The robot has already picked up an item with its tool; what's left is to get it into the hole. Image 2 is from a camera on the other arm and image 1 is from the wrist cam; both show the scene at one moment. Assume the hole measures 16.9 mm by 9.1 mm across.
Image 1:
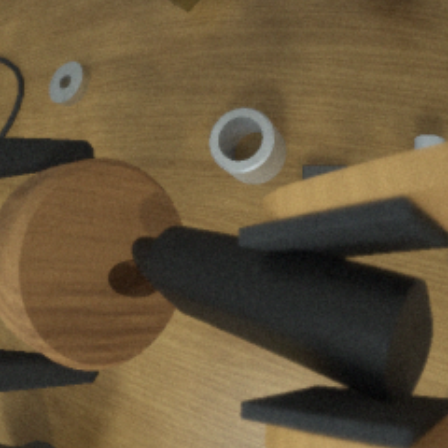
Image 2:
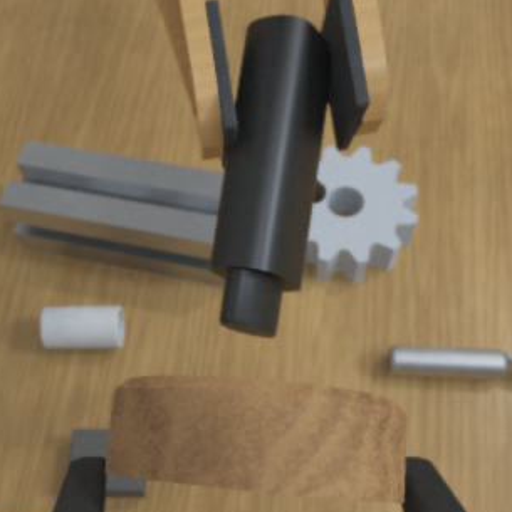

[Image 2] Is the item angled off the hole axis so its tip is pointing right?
No

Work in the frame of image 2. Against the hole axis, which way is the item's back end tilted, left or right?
Right

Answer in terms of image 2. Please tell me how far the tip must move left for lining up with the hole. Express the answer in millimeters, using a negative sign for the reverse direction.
-4.3

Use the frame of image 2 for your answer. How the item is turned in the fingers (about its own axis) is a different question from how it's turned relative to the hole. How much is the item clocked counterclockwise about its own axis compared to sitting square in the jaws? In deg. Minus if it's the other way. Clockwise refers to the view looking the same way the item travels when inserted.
-31

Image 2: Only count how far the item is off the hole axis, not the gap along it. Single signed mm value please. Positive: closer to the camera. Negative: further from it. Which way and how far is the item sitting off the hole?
4.7

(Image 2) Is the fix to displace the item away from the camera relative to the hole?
Yes

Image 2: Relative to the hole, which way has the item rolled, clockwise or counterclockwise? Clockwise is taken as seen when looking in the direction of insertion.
Clockwise

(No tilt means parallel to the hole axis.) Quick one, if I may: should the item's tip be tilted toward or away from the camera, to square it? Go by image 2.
Toward

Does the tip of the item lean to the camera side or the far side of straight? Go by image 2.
It leans to the far side, by 3°.
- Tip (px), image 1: (156, 263)
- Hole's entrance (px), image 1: (137, 278)
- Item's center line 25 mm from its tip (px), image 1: (245, 290)
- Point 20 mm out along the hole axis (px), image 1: (197, 292)
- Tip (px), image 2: (248, 330)
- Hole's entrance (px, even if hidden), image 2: (267, 398)
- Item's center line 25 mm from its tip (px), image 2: (268, 197)
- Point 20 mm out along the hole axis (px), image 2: (274, 292)
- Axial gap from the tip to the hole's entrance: 11.6 mm
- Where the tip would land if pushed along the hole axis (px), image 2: (243, 394)
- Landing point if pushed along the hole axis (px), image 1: (124, 258)

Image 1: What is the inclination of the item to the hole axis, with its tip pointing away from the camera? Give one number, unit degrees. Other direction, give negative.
3

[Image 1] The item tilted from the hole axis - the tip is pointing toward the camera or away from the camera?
Away

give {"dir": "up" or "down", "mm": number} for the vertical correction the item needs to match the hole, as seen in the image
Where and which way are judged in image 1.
{"dir": "down", "mm": 4.2}
